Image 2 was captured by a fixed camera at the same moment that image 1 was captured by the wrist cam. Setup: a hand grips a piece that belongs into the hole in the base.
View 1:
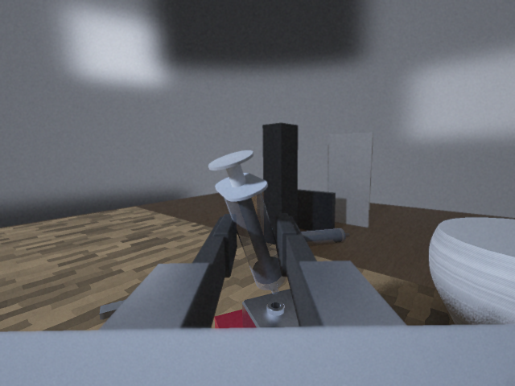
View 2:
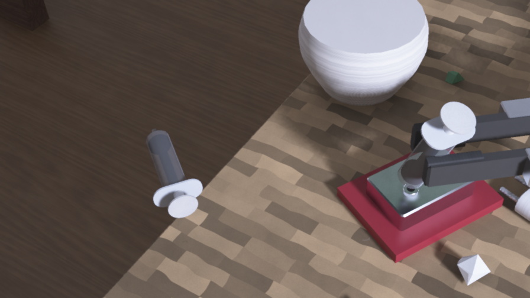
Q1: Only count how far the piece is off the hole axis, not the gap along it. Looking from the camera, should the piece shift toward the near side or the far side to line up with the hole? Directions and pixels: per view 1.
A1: Near side
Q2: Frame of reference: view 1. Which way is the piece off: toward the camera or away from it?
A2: Away from the camera, 5 mm.
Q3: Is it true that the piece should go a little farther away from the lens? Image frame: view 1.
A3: No
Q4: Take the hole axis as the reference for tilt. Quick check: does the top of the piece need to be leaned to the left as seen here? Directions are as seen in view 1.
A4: No.
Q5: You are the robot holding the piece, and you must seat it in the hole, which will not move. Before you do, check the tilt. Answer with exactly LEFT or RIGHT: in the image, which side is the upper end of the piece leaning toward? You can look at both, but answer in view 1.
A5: LEFT
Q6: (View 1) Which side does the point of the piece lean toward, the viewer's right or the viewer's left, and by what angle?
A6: The viewer's right, 14°
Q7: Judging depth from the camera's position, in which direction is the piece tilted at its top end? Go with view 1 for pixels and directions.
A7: Toward the camera's position
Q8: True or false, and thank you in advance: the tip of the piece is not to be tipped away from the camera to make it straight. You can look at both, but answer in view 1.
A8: True
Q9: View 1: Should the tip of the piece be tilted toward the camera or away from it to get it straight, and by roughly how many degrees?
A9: Toward the camera, 15°
